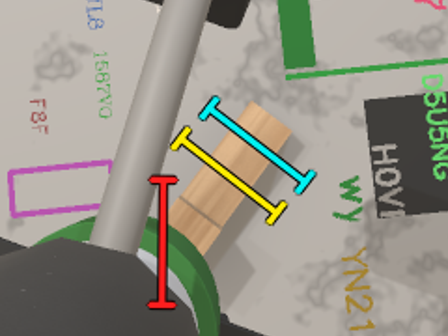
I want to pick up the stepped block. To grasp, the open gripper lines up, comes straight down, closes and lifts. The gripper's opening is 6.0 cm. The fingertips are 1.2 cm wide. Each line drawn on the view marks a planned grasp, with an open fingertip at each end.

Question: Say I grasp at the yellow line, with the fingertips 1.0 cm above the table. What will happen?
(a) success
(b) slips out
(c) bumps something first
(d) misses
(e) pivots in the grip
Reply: a
